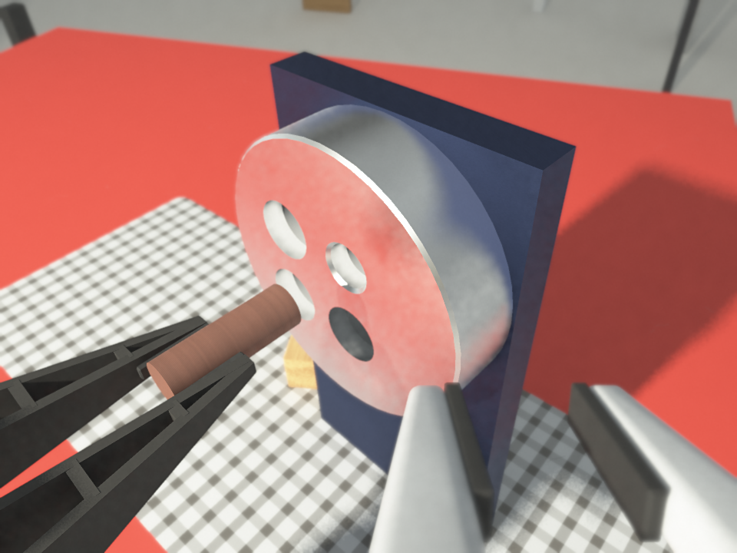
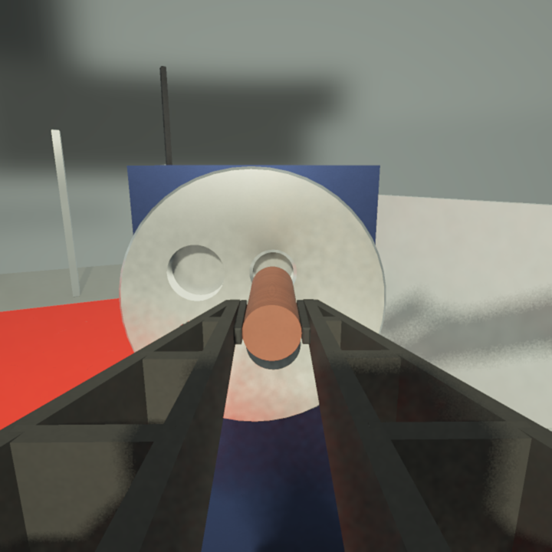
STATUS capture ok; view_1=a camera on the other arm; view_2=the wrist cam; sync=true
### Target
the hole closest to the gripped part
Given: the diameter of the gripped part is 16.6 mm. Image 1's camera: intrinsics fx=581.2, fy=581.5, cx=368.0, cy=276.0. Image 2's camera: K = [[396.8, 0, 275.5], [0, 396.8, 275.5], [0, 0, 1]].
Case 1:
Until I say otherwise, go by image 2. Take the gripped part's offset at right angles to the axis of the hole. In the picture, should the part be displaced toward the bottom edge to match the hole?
Yes

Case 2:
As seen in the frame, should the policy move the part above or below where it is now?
Below

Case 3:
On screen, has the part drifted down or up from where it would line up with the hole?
Up
